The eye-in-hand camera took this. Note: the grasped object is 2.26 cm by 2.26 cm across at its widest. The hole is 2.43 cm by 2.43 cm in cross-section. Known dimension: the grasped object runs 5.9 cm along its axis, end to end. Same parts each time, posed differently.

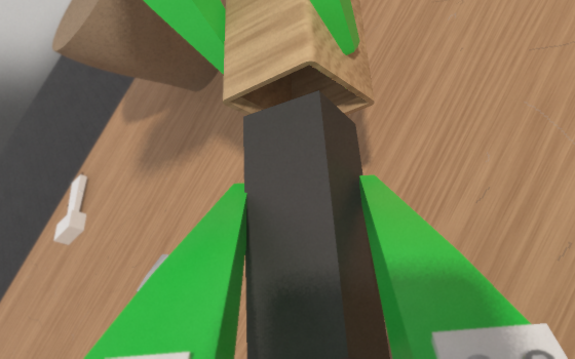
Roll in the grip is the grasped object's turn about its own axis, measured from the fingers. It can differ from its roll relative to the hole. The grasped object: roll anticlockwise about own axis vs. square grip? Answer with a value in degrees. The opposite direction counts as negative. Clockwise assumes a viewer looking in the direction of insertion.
27
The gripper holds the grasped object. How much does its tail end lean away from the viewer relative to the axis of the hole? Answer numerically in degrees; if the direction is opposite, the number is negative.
-1
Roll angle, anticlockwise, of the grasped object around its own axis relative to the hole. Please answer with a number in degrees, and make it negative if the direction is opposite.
-9

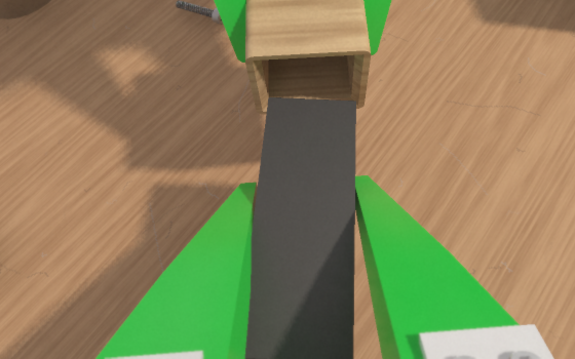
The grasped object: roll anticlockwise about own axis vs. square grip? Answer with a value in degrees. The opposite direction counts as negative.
0
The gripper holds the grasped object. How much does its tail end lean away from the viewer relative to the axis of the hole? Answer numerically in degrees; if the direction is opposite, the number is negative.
-3
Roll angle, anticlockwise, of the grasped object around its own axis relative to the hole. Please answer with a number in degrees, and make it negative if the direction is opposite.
-1

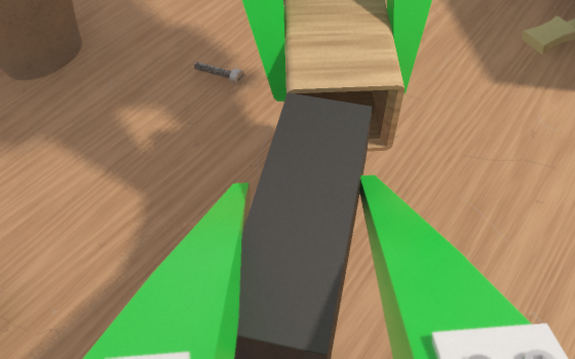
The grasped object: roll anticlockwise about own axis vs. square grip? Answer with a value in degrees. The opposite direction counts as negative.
0
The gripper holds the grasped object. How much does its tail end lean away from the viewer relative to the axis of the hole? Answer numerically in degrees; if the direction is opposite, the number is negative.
-1
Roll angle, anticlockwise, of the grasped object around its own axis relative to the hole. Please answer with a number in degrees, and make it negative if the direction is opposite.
2

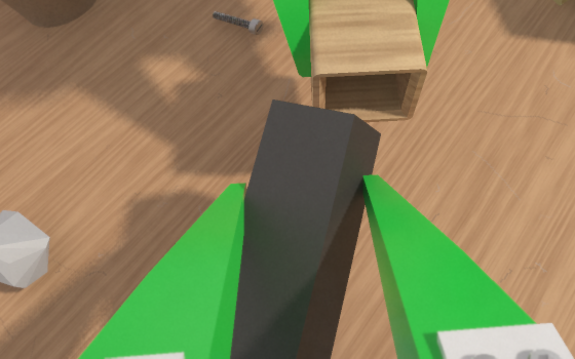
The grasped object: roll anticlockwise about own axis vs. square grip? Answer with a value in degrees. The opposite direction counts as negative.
24
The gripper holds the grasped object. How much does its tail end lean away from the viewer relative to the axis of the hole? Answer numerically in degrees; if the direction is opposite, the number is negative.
17
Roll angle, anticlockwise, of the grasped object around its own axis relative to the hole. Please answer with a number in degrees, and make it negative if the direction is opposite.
21

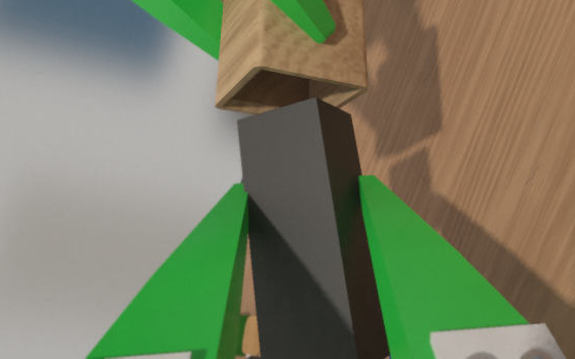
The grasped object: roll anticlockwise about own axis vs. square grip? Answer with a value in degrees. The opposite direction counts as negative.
26
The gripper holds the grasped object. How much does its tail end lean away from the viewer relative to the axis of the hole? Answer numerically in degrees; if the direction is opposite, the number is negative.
4
